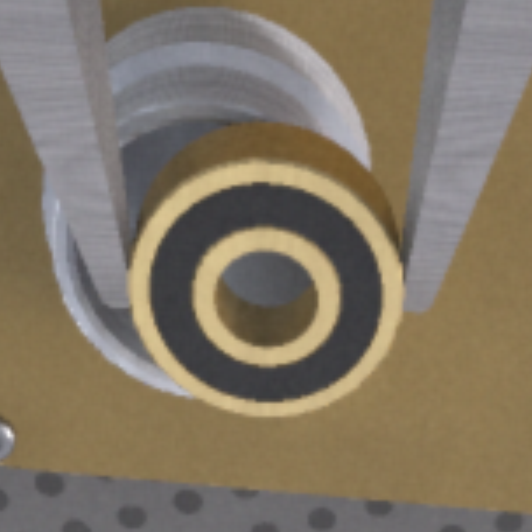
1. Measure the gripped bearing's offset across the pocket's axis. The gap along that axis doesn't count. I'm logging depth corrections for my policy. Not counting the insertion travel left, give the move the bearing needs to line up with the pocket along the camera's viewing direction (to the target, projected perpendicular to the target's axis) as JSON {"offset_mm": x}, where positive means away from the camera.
{"offset_mm": 2}

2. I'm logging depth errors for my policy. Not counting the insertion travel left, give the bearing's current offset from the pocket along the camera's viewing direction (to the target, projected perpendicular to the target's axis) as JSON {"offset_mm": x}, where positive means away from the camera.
{"offset_mm": -2}

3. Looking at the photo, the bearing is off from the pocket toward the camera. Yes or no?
Yes

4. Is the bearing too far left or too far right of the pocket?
right
